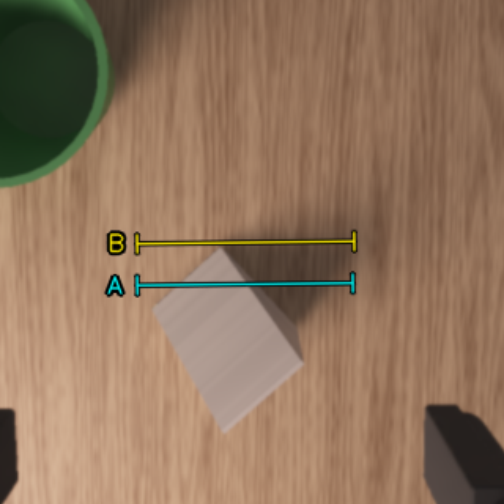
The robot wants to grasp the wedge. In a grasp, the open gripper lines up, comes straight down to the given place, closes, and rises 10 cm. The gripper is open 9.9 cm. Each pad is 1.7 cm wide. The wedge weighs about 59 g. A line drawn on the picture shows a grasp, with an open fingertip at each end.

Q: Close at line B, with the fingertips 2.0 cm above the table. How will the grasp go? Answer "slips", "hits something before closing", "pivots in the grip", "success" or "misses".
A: misses
